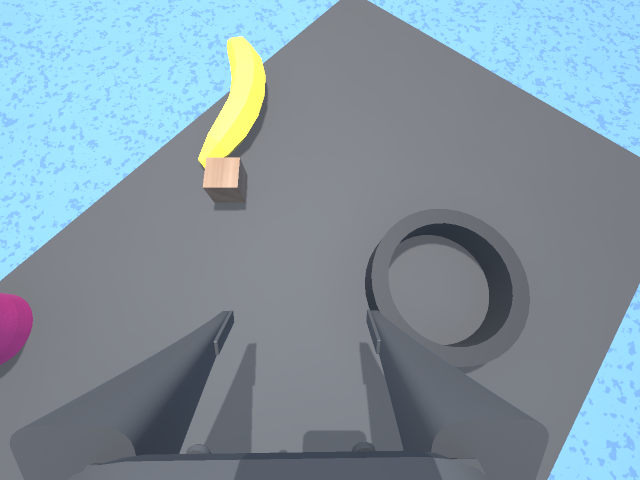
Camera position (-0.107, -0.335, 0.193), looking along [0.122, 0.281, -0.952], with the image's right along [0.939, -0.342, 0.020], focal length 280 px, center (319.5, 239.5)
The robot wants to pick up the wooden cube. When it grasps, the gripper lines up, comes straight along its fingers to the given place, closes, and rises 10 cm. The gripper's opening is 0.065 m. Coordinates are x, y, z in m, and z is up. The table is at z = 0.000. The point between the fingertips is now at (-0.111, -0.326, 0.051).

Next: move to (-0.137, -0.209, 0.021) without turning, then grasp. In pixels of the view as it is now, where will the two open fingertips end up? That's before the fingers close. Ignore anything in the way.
(167, 167) and (261, 167)

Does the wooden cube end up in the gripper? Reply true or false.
true

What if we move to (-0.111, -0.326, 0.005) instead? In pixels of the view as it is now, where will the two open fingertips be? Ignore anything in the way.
(253, 319) and (353, 318)

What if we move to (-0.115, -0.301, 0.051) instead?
(214, 270) and (341, 270)
